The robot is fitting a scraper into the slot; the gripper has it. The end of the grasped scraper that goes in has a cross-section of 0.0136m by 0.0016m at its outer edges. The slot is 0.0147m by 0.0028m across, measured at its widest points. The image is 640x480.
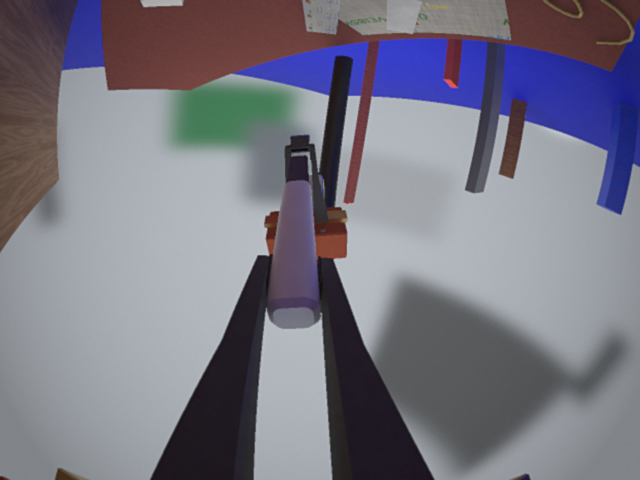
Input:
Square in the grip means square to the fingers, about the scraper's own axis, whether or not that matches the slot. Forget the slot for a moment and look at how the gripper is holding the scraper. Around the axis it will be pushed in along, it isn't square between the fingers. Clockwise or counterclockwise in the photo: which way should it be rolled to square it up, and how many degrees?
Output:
clockwise, 7 degrees
